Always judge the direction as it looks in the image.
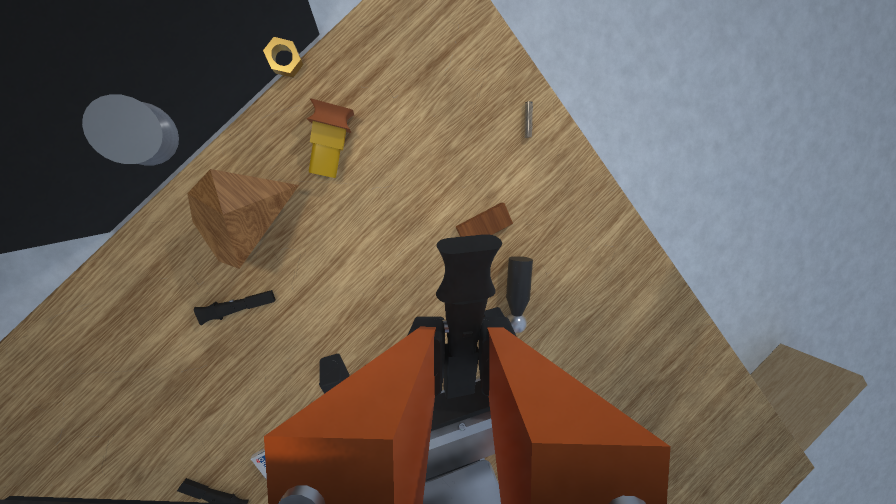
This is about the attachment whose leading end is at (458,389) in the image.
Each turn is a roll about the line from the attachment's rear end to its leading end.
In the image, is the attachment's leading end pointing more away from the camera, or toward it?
away
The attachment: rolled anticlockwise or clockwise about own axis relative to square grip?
anticlockwise
